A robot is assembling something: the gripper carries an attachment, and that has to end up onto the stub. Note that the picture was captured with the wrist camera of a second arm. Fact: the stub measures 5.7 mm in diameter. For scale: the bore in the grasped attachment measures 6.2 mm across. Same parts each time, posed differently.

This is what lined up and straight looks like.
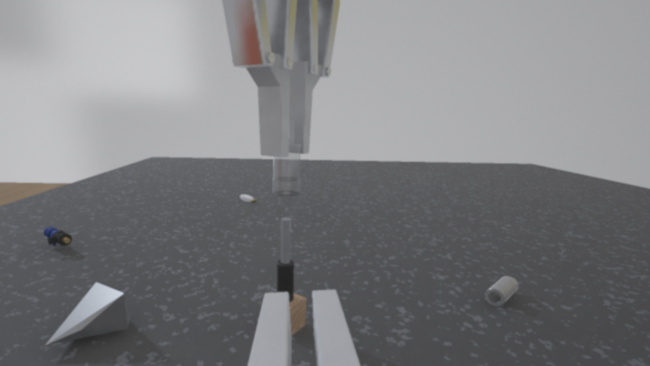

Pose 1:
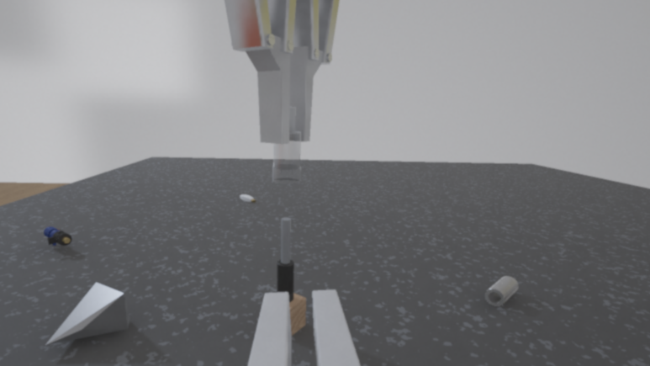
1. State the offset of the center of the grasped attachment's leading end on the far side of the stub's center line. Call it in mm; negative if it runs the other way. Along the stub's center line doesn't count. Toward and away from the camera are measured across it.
-0.1
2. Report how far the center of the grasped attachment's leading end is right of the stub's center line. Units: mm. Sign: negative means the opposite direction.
-0.1
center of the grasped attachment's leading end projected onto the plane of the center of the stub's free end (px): [286, 218]

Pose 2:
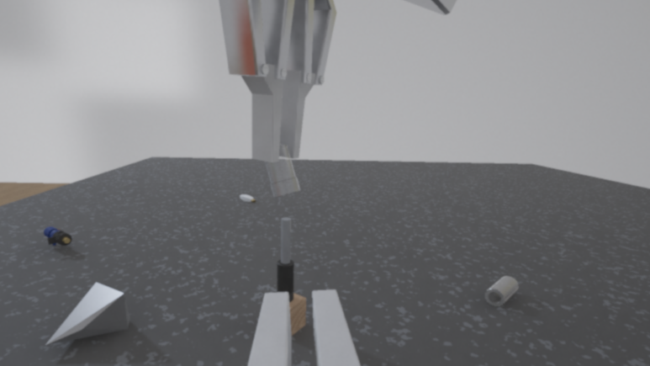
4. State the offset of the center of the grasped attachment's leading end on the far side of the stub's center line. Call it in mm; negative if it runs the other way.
+3.3
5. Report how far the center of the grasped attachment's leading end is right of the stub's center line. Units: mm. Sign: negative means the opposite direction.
+0.6
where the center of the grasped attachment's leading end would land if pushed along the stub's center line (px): [287, 217]

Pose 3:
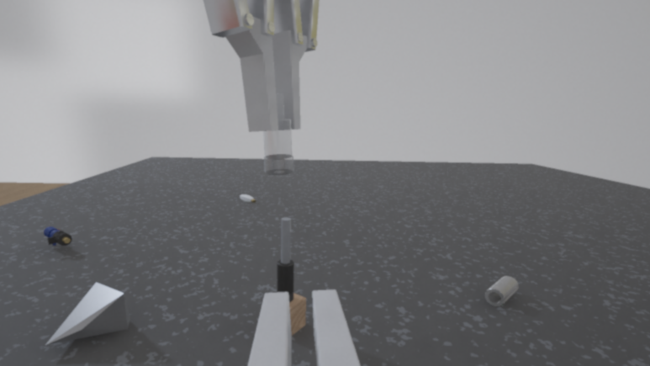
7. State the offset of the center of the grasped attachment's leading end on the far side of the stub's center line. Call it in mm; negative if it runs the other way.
-5.5
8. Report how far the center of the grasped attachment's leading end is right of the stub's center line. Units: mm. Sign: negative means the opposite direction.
-4.1
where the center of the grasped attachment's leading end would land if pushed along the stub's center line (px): [279, 221]

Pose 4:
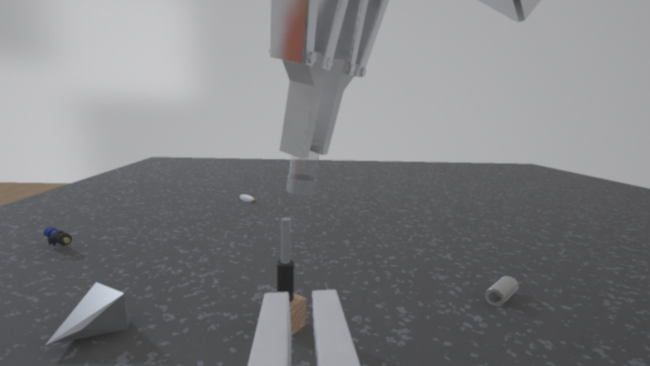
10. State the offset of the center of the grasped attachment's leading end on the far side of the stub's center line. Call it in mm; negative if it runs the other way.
-4.9
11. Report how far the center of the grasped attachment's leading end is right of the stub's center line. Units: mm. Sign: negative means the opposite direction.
+8.0
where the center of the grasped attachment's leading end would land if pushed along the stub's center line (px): [299, 221]

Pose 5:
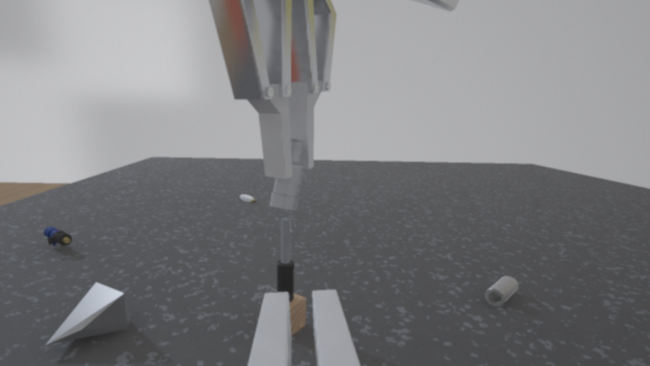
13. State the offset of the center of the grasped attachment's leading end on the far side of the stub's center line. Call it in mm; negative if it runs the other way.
-0.5
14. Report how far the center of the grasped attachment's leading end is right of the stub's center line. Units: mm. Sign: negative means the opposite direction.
-1.9
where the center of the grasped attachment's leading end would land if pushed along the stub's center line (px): [282, 219]
